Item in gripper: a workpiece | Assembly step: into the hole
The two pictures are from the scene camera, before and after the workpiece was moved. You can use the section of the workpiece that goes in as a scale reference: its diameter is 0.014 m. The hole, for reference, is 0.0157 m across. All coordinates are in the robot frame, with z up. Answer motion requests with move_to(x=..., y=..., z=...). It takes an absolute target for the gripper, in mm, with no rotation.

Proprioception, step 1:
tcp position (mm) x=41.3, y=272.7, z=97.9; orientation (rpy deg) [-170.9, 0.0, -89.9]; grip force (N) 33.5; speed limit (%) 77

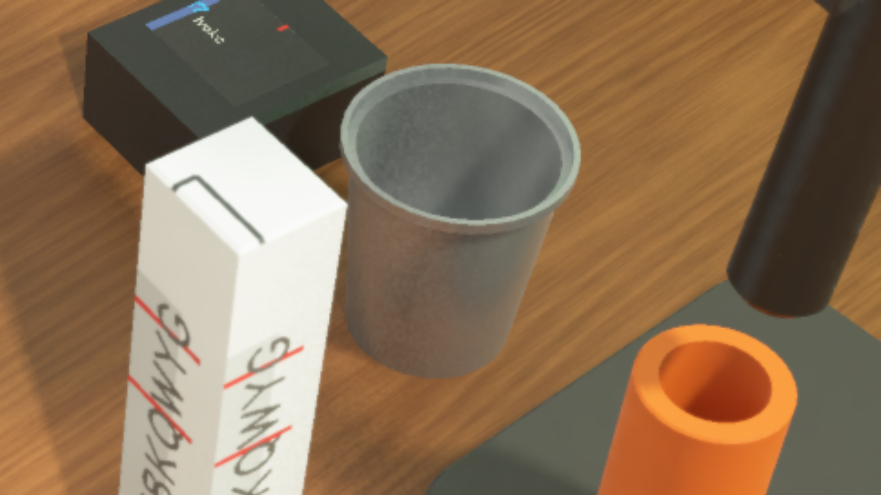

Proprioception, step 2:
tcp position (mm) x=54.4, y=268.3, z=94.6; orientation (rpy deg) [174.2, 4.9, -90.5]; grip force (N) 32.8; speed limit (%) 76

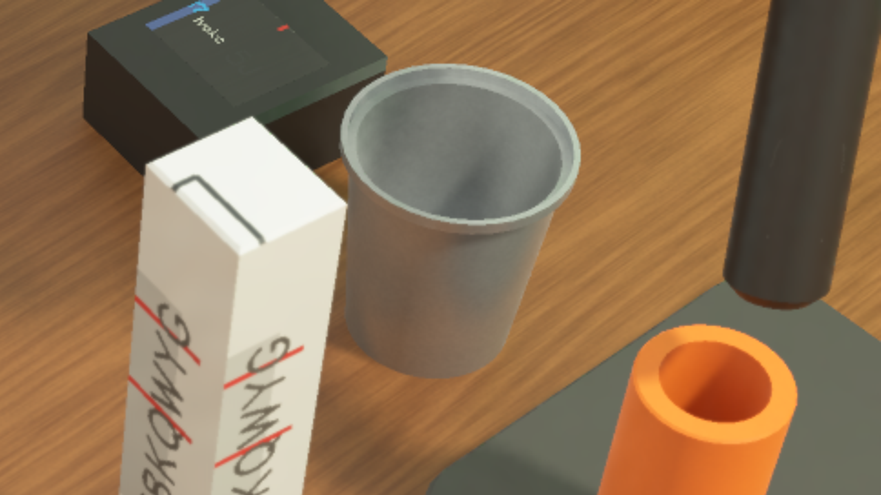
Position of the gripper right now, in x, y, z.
x=54.4, y=268.3, z=94.6
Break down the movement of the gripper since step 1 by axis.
x=13.1, y=-4.4, z=-3.3
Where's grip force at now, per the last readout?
32.8 N
